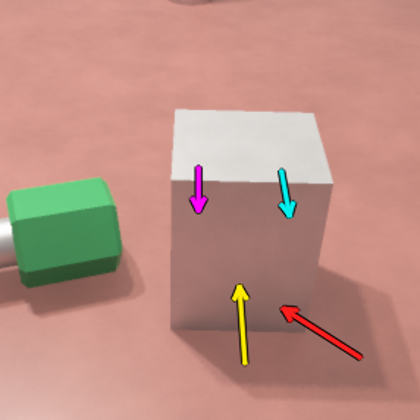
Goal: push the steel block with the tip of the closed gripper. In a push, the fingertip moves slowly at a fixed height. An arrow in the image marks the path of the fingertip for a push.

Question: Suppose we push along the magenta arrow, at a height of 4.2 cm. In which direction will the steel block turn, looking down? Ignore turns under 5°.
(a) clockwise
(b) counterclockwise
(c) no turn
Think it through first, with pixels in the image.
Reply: The push goes from (198, 167) to (198, 210).
In the image, it goes mostly down.
The center of mass is at (241, 222).
The push's line passes left of the center of mass.
Pushing down, left of the center of mass, turns it counterclockwise.
Answer: b
